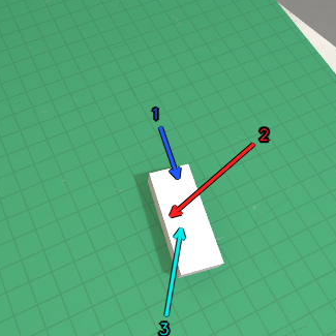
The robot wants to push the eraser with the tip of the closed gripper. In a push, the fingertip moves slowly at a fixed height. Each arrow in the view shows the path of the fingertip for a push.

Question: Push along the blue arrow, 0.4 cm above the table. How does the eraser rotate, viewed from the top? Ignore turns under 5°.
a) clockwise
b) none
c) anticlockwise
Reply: b
